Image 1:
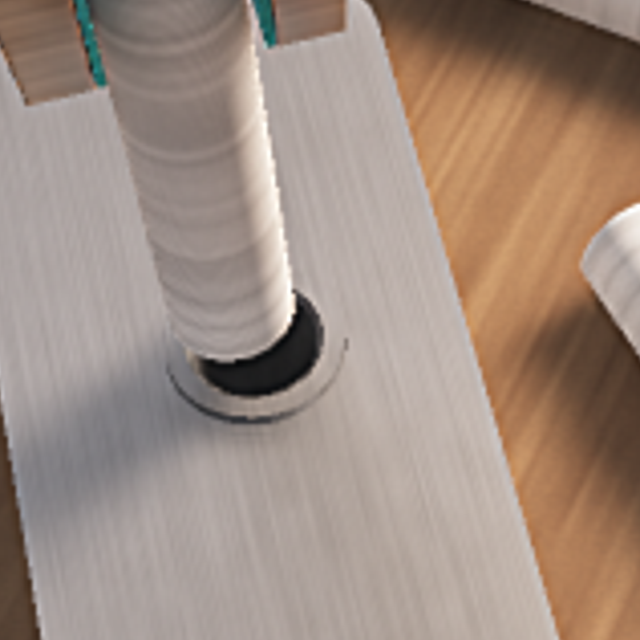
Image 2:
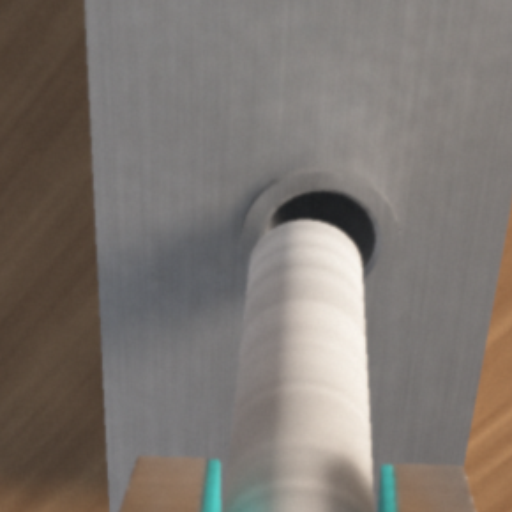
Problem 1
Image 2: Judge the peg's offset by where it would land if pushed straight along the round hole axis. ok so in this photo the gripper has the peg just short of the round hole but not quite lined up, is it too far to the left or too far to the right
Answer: too far to the left

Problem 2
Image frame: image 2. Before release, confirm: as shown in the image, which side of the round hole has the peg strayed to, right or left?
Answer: Left

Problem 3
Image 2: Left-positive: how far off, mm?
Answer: 2.0 mm
